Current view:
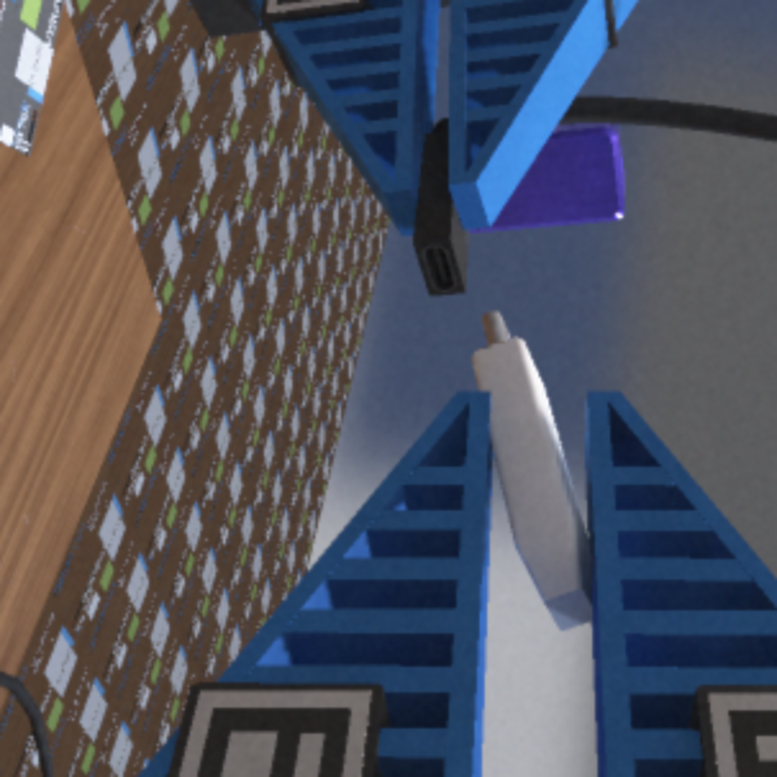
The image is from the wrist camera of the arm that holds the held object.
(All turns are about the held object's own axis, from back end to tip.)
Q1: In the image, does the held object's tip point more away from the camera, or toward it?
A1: Away
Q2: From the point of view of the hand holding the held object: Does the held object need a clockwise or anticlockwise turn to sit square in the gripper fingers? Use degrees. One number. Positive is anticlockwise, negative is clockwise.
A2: -15
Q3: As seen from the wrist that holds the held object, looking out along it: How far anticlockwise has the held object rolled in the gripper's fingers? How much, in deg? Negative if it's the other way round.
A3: 15
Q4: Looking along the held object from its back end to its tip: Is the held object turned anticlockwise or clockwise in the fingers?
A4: Anticlockwise
